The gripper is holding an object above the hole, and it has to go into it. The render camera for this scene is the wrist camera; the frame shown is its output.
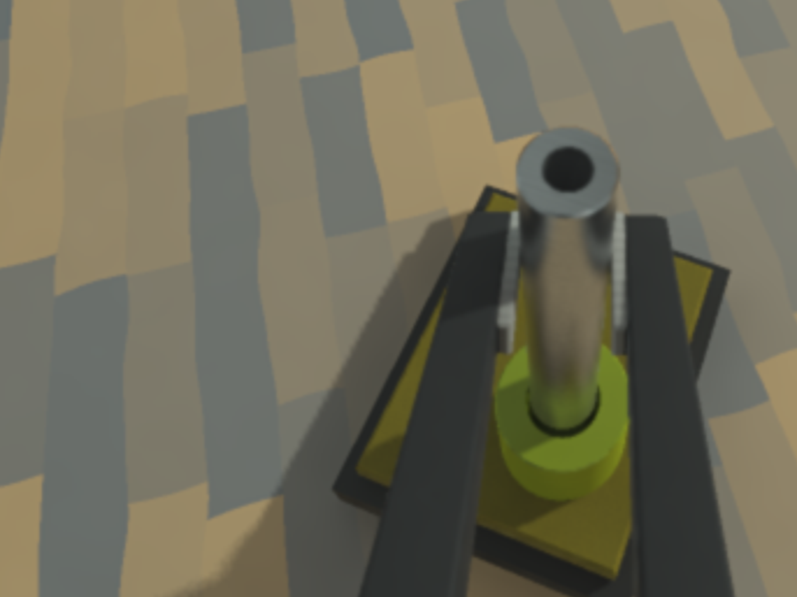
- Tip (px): [563, 393]
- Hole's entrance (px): [563, 398]
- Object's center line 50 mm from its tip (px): [565, 302]
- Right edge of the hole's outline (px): [600, 398]
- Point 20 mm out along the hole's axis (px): [563, 367]
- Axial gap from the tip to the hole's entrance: 2.0 mm
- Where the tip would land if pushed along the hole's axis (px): [563, 396]

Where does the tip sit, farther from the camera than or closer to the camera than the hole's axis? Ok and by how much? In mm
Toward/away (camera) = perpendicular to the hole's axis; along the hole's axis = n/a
Farther, 0.4 mm

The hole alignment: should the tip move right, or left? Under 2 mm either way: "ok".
ok
